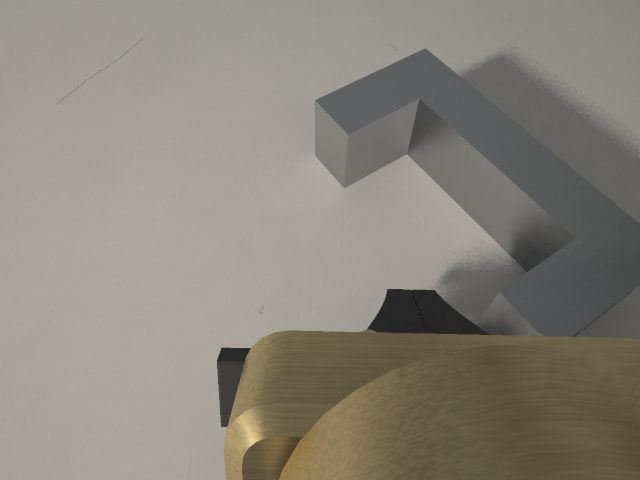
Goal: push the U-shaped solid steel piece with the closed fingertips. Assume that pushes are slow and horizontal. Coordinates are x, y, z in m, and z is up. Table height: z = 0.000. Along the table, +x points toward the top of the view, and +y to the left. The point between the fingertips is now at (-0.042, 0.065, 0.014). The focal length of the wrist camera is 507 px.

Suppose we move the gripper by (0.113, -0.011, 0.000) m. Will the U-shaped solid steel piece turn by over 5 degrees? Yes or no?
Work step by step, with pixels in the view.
The push goes from (410, 295) to (409, 52).
In the view, it goes mostly up.
The center of mass is at (479, 188).
The push's line passes left of the center of mass.
Pushing up, left of the center of mass, turns it clockwise.
Answer: Yes
